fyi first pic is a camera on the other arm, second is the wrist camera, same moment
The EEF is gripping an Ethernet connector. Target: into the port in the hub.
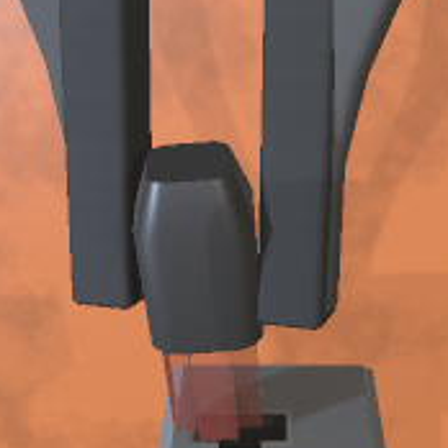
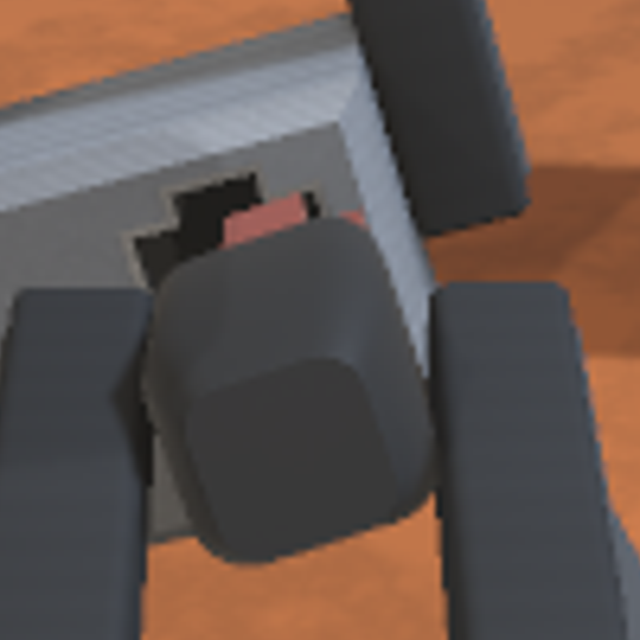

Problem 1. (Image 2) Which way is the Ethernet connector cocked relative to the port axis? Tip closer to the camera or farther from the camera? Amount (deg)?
Farther, 9°
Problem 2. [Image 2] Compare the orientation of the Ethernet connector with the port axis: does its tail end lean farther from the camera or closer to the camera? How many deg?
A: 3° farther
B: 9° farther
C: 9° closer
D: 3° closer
C
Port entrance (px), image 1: [241, 427]
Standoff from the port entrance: 1.0 mm
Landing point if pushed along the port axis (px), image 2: [290, 277]
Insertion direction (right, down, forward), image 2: [0.01, -0.38, 0.93]
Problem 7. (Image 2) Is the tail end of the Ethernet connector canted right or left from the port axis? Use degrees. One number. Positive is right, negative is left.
0
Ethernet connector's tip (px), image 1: [218, 414]
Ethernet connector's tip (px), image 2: [290, 284]
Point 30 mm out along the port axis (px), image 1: [237, 213]
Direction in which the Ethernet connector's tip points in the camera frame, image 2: [-0.01, -0.23, 0.97]
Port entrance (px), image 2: [238, 264]
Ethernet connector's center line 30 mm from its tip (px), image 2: [291, 420]
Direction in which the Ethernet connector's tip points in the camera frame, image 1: [0.06, 0.76, 0.64]
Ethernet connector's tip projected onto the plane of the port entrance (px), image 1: [219, 420]
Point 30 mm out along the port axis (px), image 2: [219, 477]
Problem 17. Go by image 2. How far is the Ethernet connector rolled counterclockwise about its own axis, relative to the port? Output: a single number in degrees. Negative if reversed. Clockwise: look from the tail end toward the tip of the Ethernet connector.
3
